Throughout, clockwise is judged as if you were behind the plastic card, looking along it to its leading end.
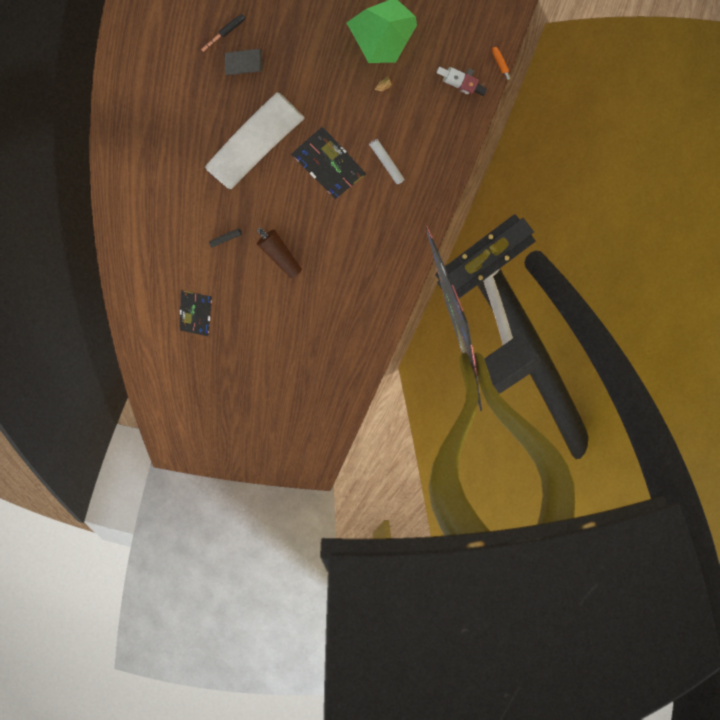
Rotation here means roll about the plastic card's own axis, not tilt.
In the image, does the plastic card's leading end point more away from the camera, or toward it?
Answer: Away
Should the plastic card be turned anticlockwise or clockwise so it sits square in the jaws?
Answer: Clockwise
